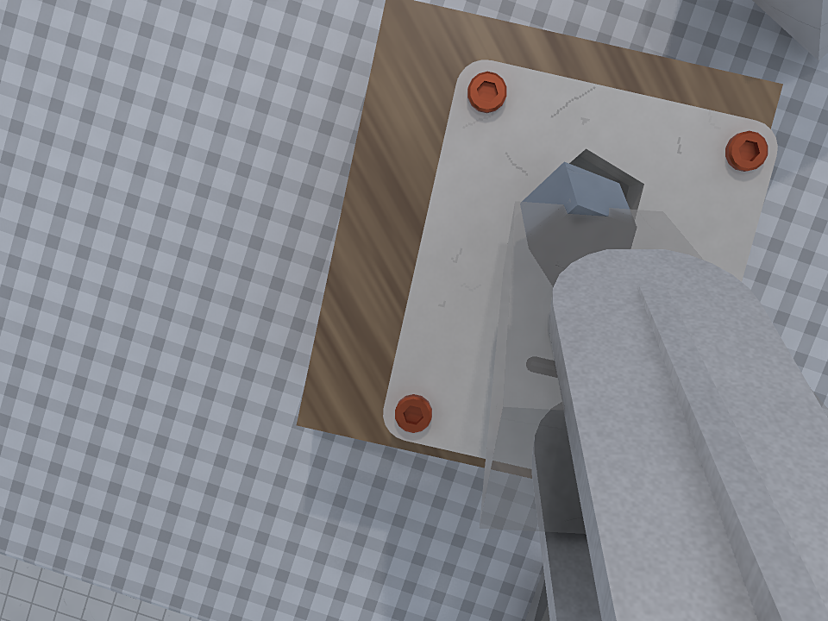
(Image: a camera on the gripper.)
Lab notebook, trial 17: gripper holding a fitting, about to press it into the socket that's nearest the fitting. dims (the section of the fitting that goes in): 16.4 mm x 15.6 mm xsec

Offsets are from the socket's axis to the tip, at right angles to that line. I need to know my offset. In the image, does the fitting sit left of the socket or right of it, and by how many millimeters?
Left of it, 4.3 mm
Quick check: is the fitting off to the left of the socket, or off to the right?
It's off to the left.
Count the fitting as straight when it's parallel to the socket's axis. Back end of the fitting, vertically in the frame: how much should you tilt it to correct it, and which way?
30.6°, up
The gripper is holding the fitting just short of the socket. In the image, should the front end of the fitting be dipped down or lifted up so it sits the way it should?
down
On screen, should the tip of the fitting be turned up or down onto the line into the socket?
down
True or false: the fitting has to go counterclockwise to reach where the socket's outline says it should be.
False.
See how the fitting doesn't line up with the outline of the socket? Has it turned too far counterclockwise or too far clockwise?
counterclockwise
